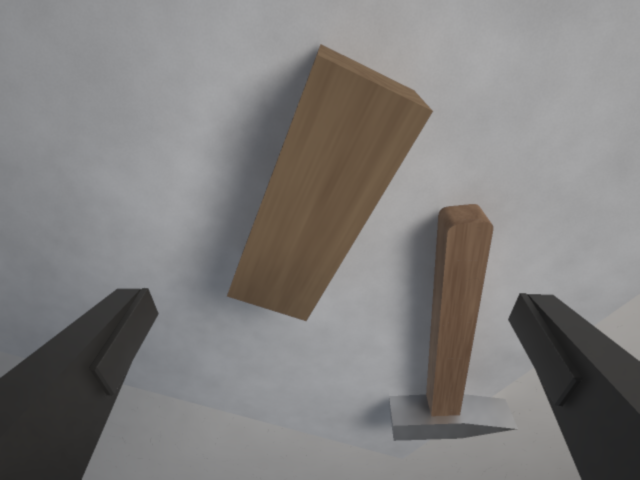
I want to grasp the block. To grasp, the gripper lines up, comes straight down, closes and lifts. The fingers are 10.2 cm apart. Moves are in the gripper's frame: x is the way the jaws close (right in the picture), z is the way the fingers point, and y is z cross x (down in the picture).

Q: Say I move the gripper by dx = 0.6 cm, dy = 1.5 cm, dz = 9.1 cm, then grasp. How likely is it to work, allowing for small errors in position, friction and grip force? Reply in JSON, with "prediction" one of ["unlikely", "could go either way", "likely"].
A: {"prediction": "likely"}

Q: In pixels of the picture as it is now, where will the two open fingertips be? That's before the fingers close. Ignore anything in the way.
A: (247, 198) and (441, 199)

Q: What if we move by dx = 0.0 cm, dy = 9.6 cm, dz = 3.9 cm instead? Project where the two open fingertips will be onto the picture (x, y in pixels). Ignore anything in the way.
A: (236, 375) and (425, 379)

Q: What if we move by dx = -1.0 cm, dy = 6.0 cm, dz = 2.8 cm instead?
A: (196, 349) and (420, 354)

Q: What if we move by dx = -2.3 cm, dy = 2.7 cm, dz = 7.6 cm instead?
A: (188, 232) and (385, 234)
